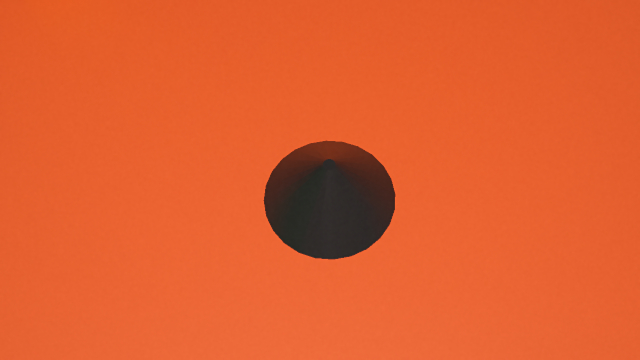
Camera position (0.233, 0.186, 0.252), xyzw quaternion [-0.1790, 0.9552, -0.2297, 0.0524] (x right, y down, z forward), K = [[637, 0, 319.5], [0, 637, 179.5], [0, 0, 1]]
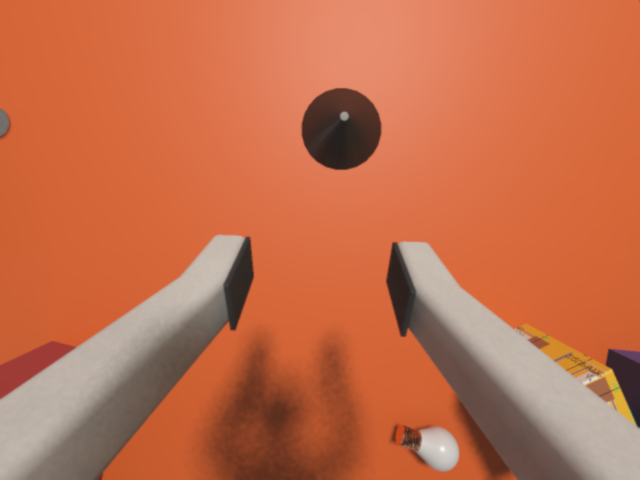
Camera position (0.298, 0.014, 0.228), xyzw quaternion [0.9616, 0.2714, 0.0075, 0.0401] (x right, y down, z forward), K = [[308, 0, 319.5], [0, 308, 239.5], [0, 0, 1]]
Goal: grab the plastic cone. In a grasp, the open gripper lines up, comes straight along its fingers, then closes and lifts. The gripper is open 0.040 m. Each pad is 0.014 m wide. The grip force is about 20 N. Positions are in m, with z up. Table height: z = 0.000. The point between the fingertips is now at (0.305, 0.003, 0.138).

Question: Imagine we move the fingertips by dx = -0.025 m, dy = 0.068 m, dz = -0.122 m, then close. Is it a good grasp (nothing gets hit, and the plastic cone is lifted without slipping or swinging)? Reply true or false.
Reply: false

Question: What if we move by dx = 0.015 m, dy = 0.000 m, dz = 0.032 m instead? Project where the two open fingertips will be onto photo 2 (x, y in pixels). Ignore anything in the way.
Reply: (283, 320) and (490, 328)

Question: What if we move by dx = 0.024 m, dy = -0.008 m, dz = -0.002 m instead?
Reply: (310, 318) and (441, 323)

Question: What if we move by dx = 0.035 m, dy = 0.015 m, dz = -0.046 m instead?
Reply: (360, 255) and (451, 258)

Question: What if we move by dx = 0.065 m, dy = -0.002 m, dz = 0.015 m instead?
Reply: (456, 405) and (614, 411)
